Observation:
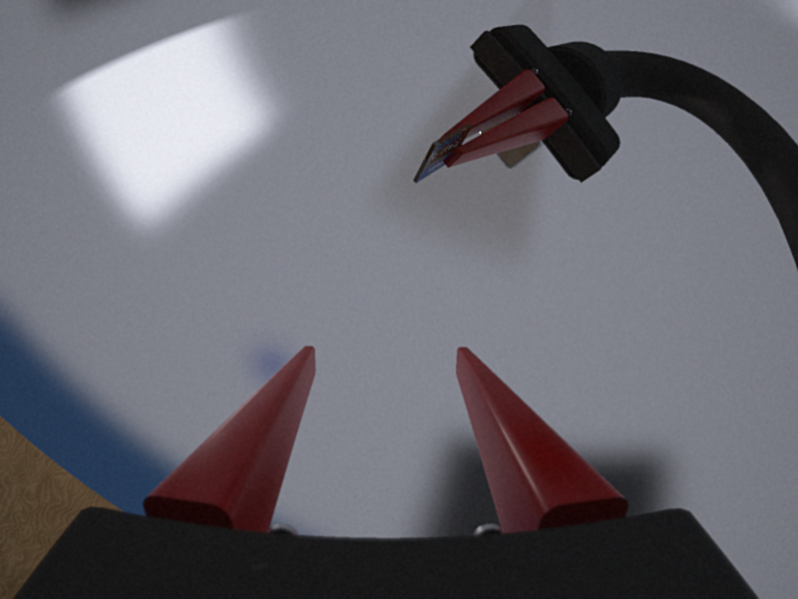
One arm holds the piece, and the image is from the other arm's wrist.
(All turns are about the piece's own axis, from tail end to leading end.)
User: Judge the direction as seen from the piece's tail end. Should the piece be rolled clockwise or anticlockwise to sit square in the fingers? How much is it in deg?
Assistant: Anticlockwise, 13 degrees

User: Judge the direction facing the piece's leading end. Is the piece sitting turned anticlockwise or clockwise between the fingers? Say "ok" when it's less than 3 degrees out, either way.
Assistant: Anticlockwise
